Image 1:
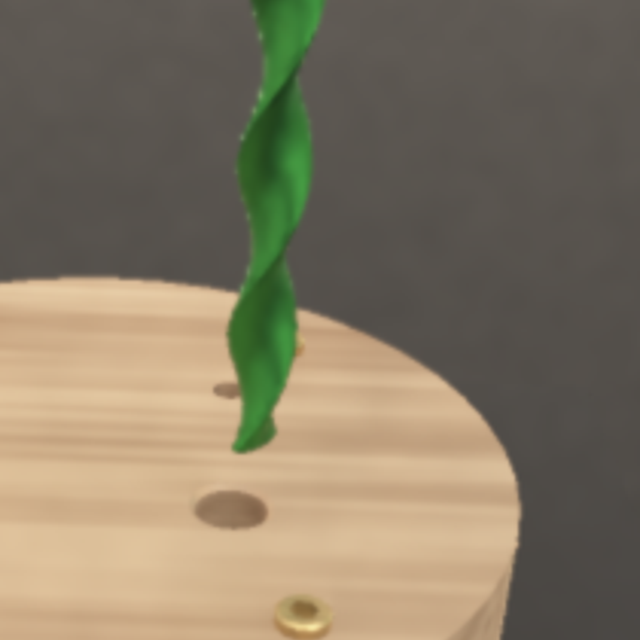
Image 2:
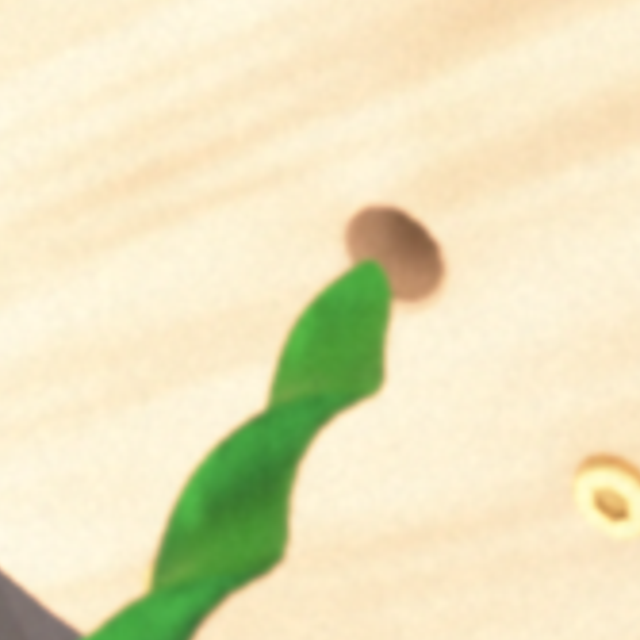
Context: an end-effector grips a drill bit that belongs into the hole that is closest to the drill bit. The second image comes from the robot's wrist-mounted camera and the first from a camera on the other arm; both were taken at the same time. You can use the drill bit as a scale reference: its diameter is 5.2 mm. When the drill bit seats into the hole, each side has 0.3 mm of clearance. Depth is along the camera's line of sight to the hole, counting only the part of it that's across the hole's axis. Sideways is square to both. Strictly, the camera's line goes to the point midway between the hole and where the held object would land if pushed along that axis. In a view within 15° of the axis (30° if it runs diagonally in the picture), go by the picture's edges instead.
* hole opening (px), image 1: [231, 505]
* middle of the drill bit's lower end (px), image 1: [254, 439]
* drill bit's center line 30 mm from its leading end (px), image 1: [282, 51]
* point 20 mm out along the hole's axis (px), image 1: [247, 270]
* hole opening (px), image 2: [390, 257]
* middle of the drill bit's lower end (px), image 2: [371, 303]
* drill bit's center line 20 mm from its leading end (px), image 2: [215, 550]
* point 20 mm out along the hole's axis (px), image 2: [248, 480]
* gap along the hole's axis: 5.9 mm
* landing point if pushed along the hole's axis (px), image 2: [407, 245]
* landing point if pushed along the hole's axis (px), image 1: [249, 504]

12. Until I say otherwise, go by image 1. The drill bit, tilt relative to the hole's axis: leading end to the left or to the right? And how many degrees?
0°

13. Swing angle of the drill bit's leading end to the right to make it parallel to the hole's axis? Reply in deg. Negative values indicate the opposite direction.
0

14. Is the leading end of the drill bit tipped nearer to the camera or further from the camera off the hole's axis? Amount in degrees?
0°

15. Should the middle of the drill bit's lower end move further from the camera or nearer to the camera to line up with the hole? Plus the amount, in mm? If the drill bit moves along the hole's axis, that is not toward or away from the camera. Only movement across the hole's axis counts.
nearer, 0.4 mm
